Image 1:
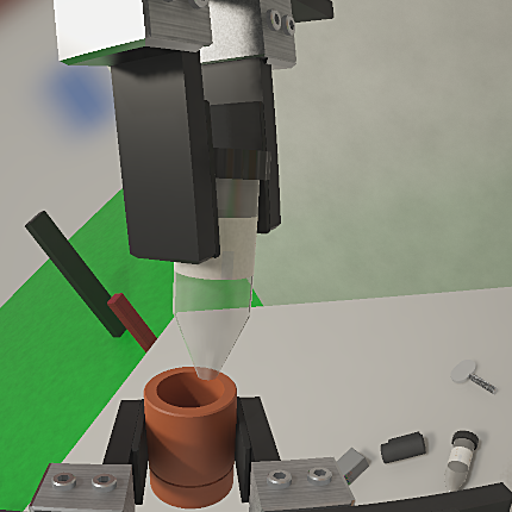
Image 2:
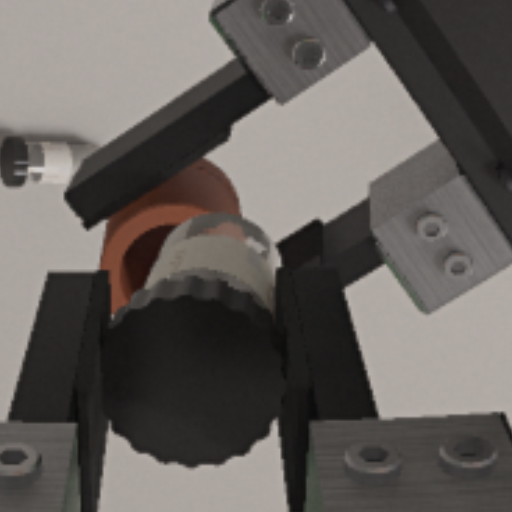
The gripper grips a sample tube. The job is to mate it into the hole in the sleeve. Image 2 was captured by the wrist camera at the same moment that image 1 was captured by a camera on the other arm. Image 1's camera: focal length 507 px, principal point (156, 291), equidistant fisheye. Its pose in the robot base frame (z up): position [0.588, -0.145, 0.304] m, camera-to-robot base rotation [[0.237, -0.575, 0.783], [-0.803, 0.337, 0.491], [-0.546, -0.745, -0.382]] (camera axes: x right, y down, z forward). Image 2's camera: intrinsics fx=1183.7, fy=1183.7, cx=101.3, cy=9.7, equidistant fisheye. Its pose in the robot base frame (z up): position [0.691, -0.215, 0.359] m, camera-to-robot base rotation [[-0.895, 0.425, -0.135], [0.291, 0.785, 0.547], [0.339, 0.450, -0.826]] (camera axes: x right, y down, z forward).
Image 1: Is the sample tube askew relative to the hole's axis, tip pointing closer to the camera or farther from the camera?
closer
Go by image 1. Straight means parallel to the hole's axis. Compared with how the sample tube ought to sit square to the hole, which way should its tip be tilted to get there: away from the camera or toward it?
Away from the camera
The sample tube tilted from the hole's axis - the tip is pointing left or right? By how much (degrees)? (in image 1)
left, 4°
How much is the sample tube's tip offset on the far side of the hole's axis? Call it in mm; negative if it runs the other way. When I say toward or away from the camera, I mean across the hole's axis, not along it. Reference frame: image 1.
-12.3
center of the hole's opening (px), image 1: (190, 388)
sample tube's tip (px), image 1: (207, 376)
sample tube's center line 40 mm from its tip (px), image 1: (217, 192)
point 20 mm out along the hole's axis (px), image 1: (188, 316)
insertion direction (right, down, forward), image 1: [0.05, 0.93, 0.36]
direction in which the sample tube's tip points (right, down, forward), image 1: [-0.03, 0.97, 0.26]
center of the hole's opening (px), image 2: (174, 275)
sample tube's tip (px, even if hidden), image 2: (229, 235)
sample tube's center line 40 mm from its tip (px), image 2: (197, 350)
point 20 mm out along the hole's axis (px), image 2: (174, 326)
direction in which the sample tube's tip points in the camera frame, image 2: [0.19, -0.14, 0.97]
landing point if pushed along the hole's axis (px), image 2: (226, 212)
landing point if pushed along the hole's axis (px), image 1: (207, 416)
